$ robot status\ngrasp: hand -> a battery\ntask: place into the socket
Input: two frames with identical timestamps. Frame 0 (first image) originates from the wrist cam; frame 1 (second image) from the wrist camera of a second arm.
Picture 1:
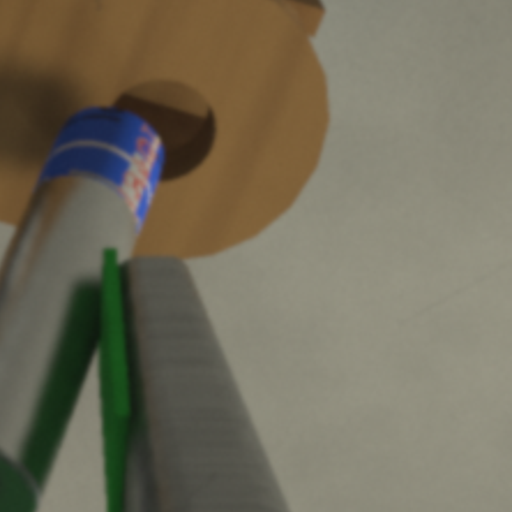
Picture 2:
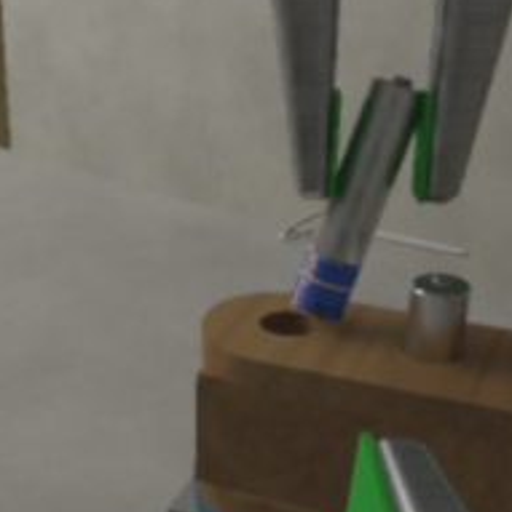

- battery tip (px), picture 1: (111, 148)
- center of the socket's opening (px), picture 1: (159, 131)
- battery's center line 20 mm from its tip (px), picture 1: (56, 282)
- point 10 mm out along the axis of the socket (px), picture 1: (168, 177)
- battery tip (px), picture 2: (315, 310)
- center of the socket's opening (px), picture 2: (288, 323)
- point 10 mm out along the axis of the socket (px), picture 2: (291, 275)
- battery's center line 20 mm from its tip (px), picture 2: (352, 211)
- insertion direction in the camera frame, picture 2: [0.02, 0.88, 0.48]
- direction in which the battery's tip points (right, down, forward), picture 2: [-0.29, 0.90, 0.32]
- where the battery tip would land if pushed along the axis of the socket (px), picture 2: (314, 323)
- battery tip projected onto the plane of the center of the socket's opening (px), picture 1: (109, 136)
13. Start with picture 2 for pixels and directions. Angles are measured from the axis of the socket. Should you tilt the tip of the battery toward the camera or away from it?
away
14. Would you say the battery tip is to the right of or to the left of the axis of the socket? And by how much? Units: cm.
right, 0.49 cm
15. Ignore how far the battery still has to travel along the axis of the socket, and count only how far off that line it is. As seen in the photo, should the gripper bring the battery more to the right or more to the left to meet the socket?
It should bring it more to the left.
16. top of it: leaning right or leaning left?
right
